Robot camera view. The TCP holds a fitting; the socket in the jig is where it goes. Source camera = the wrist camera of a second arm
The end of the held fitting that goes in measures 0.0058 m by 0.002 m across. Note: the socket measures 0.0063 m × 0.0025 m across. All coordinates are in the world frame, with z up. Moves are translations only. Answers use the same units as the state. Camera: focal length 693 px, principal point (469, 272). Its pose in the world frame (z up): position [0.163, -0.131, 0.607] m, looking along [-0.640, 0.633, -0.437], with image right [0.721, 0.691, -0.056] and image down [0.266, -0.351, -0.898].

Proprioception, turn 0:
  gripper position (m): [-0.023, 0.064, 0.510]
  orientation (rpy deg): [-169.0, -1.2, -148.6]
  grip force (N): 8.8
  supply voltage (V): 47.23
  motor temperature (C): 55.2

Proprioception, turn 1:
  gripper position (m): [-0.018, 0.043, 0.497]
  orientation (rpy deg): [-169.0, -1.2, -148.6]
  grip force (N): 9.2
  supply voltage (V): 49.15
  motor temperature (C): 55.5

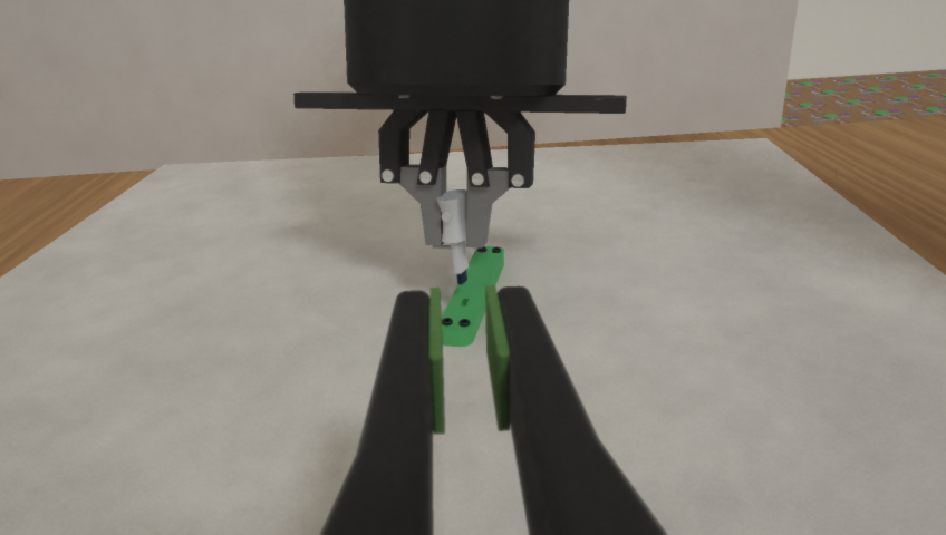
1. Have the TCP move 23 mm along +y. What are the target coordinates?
[-0.018, 0.066, 0.497]
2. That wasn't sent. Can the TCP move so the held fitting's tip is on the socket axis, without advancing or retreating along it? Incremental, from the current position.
[0.001, -0.001, 0.000]
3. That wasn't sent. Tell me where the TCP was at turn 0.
[-0.023, 0.064, 0.510]
